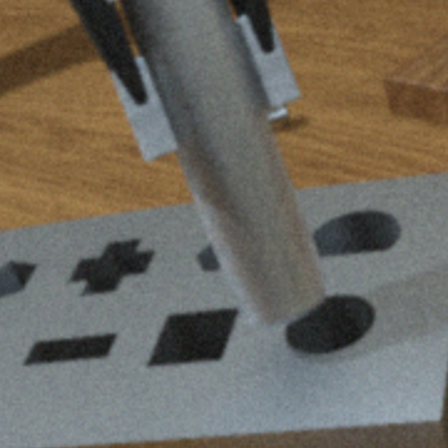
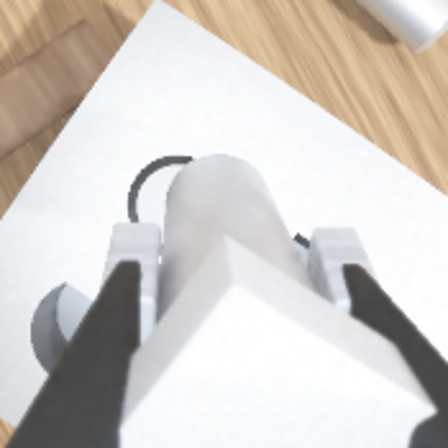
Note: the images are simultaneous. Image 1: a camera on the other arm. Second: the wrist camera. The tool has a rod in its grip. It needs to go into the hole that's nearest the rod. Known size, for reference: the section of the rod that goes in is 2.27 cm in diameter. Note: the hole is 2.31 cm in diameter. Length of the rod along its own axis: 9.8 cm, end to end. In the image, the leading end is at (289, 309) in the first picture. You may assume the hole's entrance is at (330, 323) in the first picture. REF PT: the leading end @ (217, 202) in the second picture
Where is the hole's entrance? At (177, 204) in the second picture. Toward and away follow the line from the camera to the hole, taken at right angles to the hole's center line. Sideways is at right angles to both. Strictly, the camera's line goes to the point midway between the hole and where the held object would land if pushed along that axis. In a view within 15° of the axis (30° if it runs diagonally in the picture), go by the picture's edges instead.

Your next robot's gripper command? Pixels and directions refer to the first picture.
Tilt the rod's rear end 4° right and 16° towards the camera, pivoting on its leading end. Shift the rod 8.5 mm right and 2.3 mm away from the camera. Then slide it straight in.
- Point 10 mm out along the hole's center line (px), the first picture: (320, 291)
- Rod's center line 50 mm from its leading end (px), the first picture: (215, 116)
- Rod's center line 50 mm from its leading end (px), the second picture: (233, 290)
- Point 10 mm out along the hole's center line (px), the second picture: (177, 204)
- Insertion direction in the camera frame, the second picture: [0.01, 0.09, 1.00]
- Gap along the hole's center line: 9.5 mm
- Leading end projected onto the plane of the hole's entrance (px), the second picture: (215, 203)
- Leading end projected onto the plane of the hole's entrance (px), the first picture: (299, 339)
